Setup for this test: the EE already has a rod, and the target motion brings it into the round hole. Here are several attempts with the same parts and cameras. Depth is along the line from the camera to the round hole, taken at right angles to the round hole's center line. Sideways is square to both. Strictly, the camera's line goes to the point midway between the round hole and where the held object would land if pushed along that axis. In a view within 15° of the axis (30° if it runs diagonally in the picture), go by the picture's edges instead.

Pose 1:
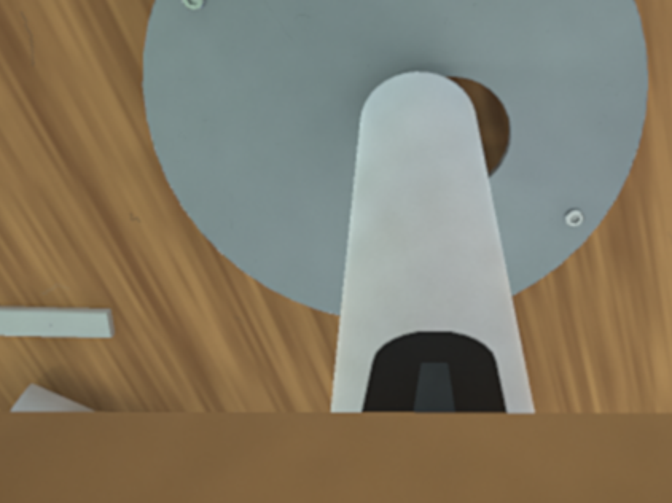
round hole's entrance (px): (450, 136)
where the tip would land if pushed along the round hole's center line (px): (418, 122)
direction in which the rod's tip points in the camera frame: [-0.04, -0.58, 0.81]

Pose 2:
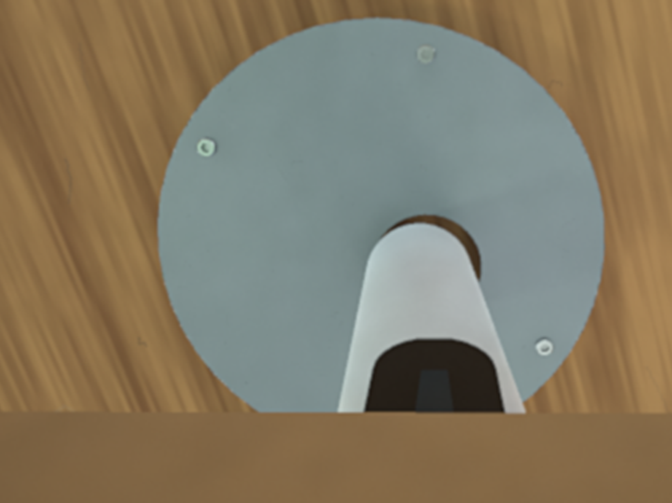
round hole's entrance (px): (426, 268)
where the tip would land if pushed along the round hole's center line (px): (419, 268)
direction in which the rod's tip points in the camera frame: [-0.05, -0.18, 0.98]

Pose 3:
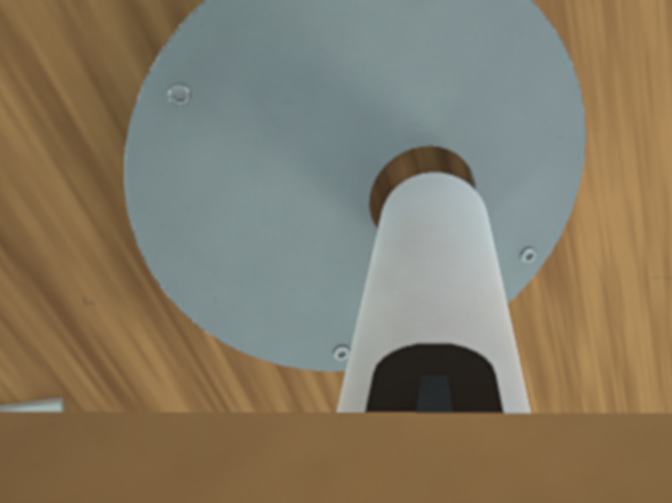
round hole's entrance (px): (423, 198)
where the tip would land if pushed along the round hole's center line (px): (423, 207)
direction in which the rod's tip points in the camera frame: [0.00, -0.33, 0.95]

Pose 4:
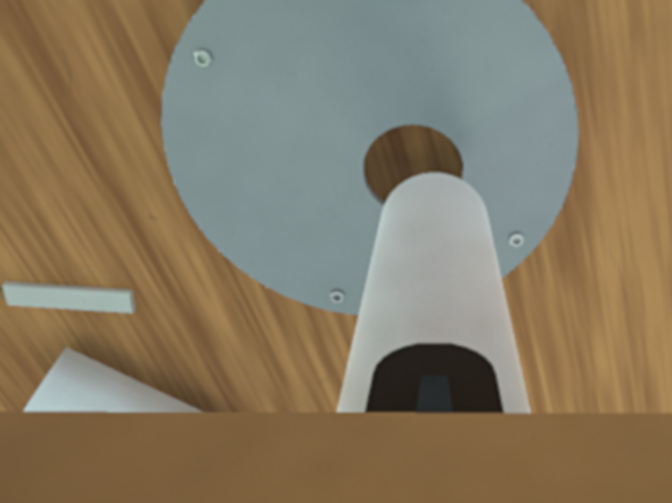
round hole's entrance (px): (413, 171)
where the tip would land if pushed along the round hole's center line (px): (433, 172)
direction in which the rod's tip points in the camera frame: [0.00, -0.33, 0.95]

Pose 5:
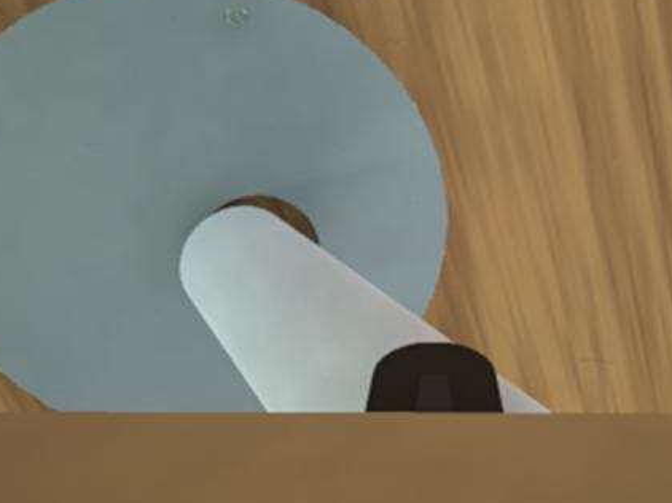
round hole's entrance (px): (259, 252)
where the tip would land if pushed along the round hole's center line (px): (241, 253)
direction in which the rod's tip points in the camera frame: [-0.53, -0.23, 0.81]

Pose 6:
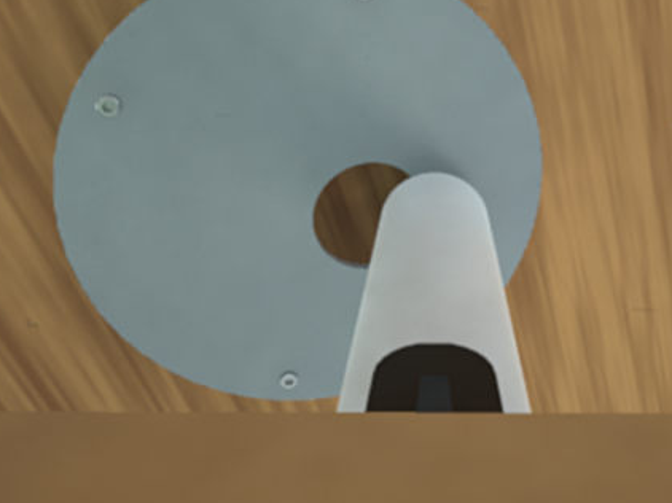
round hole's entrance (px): (370, 217)
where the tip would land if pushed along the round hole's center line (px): (427, 214)
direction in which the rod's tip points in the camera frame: [0.00, -0.33, 0.95]

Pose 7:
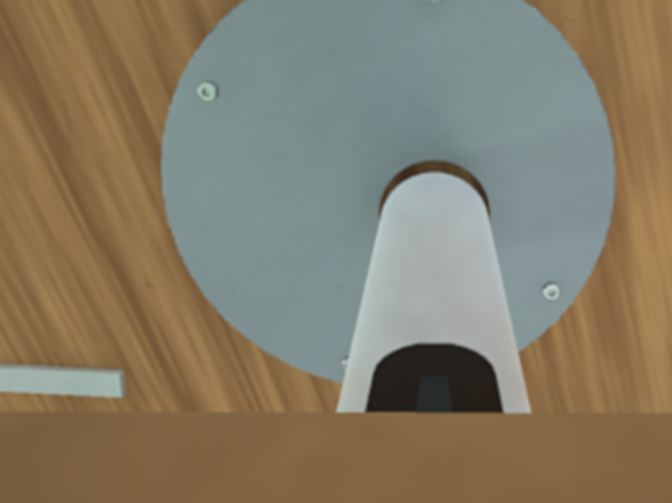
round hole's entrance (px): (434, 214)
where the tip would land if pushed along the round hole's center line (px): (434, 214)
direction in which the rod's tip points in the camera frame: [0.00, -0.33, 0.95]

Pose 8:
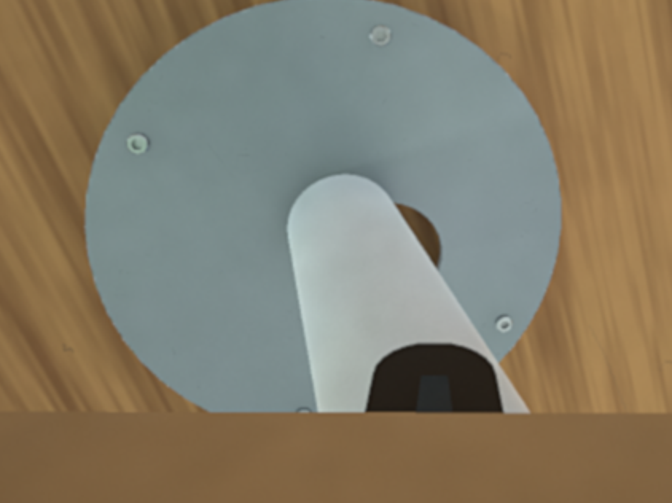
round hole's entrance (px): (386, 256)
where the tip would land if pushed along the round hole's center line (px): (343, 224)
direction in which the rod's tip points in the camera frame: [-0.26, -0.32, 0.91]
